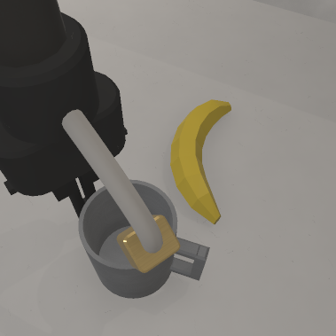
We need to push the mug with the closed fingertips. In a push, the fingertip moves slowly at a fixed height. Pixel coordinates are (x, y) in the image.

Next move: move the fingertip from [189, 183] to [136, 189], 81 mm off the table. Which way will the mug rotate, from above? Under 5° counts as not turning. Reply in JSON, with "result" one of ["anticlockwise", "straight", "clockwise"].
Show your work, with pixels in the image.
In the image, it goes mostly left.
The center of mass is at [138, 247]. Projected to the push's height, it's at [135, 226].
The push's line passes above the center of mass.
Pushing left, above the center of mass, turns it counterclockwise.
Answer: {"result": "anticlockwise"}
